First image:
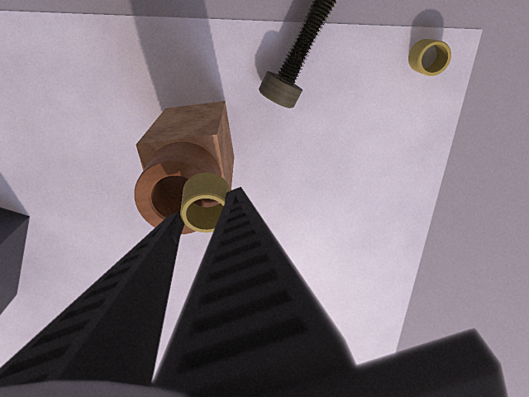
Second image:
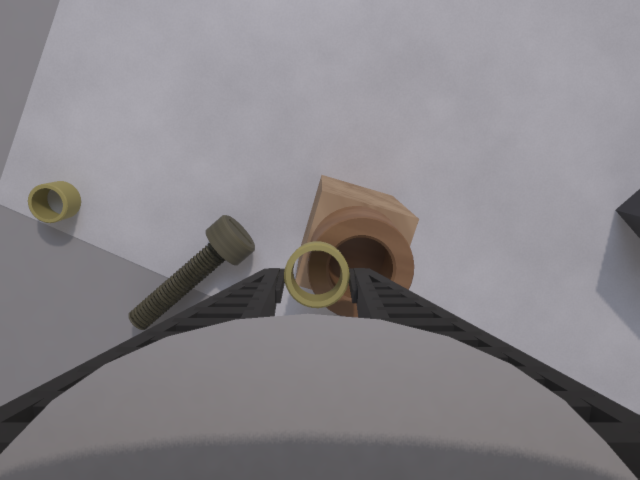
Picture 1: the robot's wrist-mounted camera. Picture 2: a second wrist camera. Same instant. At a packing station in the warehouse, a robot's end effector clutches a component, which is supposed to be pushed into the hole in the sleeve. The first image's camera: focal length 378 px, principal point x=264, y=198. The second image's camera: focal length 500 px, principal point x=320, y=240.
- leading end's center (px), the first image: x=206, y=192
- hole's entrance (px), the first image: x=176, y=199
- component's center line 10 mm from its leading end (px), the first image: x=206, y=207
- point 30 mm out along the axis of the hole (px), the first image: x=161, y=239
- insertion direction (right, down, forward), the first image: [-0.04, -0.45, 0.89]
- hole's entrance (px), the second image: x=361, y=269
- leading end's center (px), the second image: x=317, y=271
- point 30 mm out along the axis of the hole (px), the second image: x=370, y=300
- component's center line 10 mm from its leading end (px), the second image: x=316, y=274
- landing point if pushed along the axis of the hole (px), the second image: x=317, y=267
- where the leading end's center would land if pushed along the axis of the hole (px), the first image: x=207, y=188
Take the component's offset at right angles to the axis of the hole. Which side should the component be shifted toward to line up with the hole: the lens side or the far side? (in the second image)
the far side
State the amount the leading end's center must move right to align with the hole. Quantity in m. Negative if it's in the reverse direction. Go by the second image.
+0.0138
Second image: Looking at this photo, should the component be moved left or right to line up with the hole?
It should be moved right.
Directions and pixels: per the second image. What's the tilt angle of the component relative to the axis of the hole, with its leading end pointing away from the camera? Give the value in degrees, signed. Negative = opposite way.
+10
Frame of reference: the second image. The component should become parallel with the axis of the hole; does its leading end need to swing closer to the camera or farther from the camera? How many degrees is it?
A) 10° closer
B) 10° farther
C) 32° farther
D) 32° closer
A
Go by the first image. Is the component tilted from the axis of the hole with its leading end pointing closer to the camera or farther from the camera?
closer
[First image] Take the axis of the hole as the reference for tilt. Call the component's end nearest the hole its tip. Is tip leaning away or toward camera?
toward
